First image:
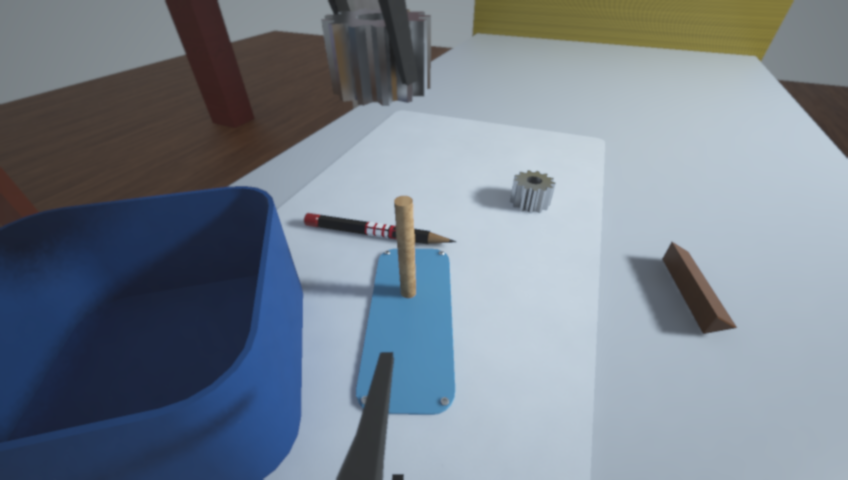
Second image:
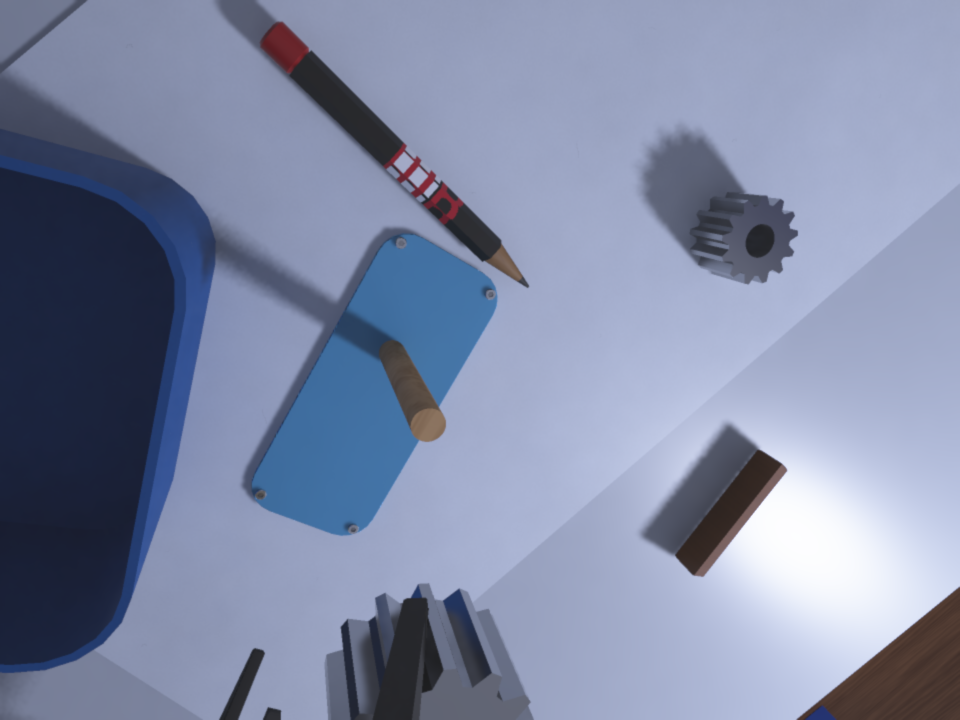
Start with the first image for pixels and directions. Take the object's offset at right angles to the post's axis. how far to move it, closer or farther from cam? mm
farther, 24.5 mm

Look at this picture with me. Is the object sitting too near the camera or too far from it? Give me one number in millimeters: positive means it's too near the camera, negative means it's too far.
+24.5 mm

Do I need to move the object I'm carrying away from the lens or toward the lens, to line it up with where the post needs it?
I need to move it away from the lens.

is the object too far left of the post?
yes
